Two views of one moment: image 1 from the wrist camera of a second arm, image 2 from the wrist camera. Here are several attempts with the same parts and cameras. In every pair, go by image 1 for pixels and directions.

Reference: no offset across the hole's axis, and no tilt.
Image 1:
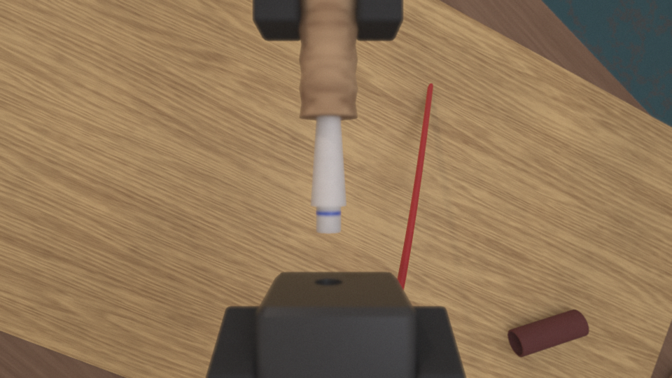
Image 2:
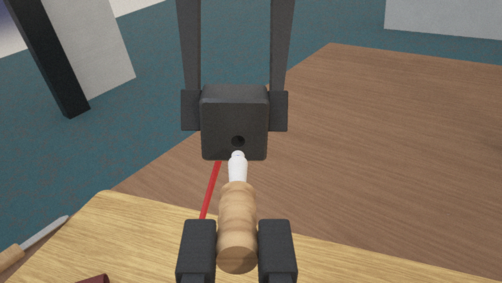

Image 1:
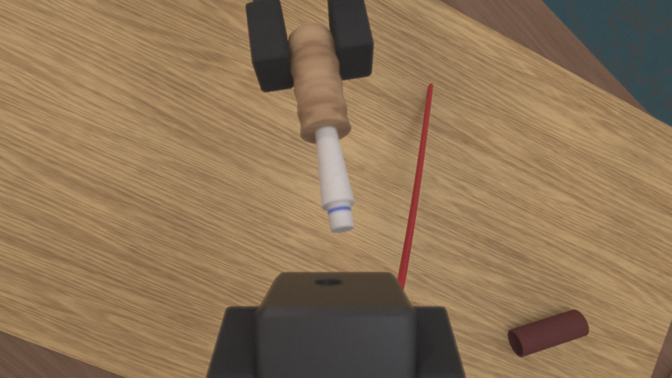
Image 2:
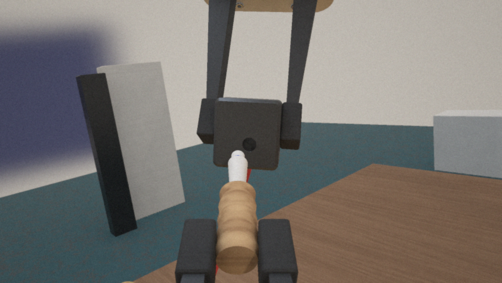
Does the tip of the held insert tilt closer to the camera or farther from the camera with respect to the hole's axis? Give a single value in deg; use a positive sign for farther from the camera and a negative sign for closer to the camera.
-23
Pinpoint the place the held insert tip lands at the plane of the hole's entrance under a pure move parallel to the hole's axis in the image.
(342, 278)
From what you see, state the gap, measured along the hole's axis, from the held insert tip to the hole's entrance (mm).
11

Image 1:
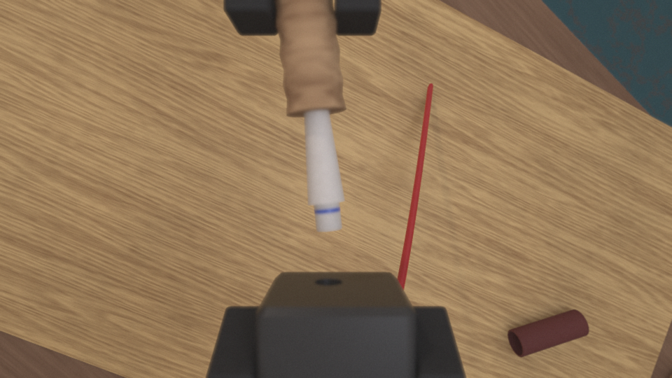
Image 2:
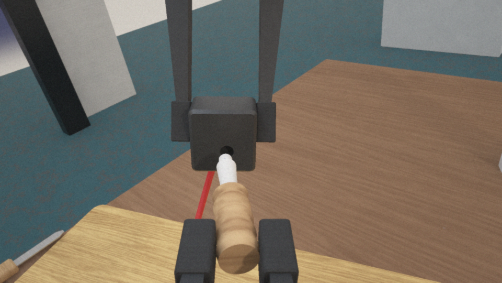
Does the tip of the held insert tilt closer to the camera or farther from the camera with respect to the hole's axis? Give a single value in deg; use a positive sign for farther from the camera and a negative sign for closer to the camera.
-1
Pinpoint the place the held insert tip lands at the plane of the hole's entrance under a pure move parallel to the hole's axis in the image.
(329, 286)
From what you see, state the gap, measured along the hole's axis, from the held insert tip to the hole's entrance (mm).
12

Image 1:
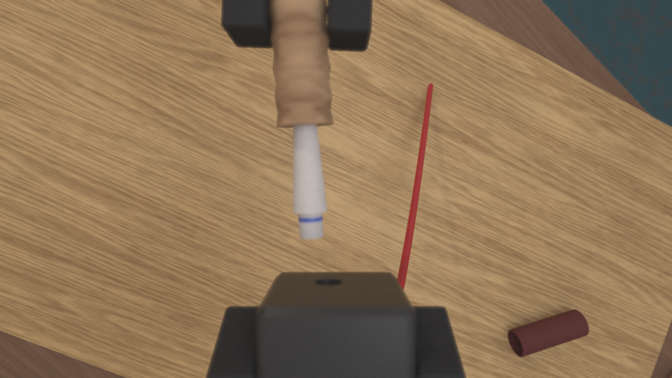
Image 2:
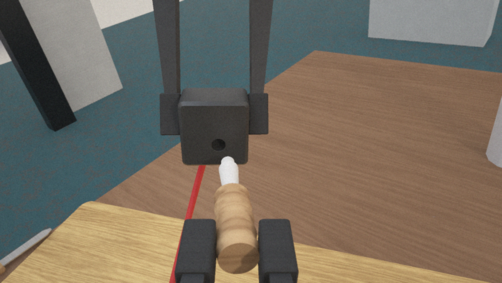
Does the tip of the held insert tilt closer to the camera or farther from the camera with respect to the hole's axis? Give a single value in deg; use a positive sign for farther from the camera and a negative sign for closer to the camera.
2
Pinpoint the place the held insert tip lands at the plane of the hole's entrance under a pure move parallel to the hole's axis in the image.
(311, 279)
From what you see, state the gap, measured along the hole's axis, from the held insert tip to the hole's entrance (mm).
10

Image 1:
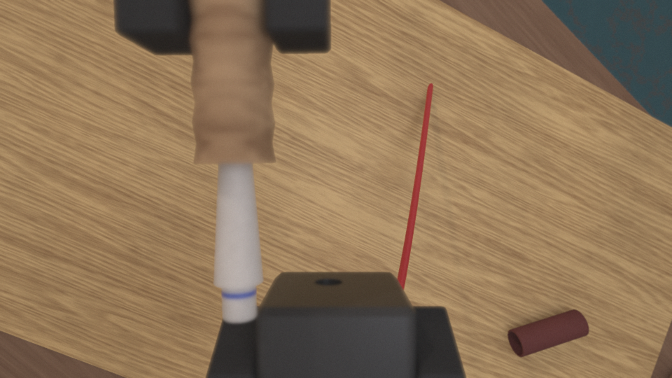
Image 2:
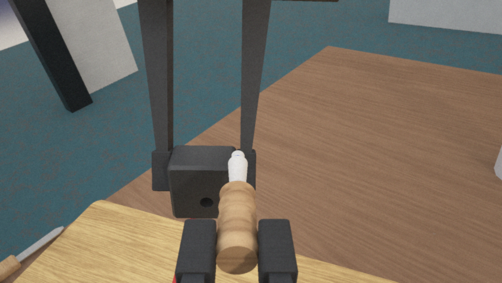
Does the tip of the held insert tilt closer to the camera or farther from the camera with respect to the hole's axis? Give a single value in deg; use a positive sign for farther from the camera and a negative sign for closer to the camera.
2
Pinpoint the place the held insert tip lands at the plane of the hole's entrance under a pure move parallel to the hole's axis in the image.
(239, 322)
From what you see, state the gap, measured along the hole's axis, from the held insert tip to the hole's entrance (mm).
1

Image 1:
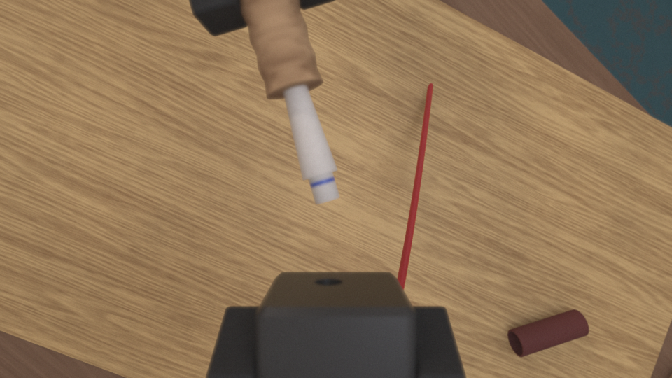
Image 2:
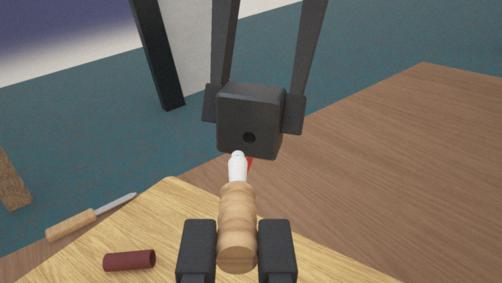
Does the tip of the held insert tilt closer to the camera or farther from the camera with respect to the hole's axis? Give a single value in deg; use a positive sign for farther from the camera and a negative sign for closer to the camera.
-2
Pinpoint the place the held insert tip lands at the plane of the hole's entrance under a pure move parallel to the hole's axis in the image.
(327, 283)
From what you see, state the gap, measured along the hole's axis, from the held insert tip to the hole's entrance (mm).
18
